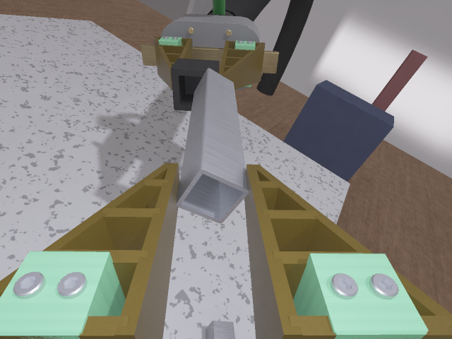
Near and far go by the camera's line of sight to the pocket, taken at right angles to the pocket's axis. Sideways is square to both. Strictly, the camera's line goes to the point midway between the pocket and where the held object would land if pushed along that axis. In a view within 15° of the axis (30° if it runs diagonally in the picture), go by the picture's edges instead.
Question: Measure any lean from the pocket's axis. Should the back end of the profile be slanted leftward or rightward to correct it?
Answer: It should be slanted leftward.

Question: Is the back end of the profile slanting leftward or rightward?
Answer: It slants rightward.

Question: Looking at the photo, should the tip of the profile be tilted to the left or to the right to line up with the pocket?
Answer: To the right.

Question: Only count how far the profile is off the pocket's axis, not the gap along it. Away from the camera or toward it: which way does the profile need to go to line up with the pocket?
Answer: away

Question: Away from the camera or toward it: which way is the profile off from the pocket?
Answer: toward

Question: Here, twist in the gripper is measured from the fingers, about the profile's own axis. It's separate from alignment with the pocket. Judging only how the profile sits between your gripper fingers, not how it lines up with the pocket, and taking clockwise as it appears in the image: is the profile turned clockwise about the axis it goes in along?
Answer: Yes

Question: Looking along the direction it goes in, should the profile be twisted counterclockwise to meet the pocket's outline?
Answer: Yes.

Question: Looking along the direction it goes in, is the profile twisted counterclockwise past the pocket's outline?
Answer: No.

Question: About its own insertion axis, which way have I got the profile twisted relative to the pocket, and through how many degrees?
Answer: Clockwise, through 29 degrees.

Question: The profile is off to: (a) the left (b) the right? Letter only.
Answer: b

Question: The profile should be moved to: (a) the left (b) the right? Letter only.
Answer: a

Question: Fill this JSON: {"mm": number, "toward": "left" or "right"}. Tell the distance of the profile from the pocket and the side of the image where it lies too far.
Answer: {"mm": 11.6, "toward": "right"}
